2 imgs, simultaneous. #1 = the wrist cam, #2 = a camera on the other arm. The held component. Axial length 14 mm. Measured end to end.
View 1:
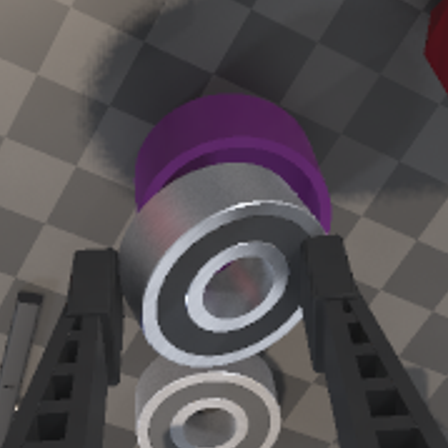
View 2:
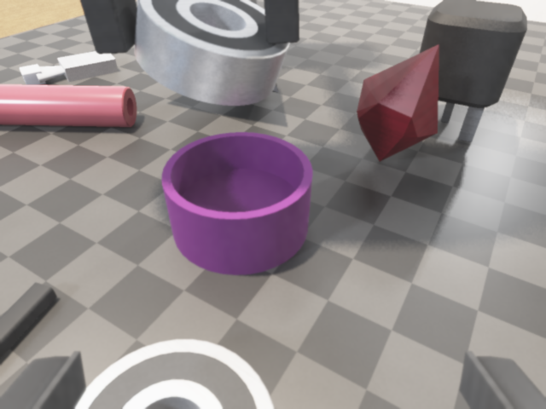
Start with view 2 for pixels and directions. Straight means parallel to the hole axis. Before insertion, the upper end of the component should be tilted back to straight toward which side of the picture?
Left
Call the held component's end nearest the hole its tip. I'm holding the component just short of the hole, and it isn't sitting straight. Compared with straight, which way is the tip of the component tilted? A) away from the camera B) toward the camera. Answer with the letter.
A
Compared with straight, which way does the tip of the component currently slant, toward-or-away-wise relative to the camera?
Away from the camera
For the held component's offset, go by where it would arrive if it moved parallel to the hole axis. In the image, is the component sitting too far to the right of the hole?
No
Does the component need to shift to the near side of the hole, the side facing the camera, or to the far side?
near
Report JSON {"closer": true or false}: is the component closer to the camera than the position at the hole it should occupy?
{"closer": false}
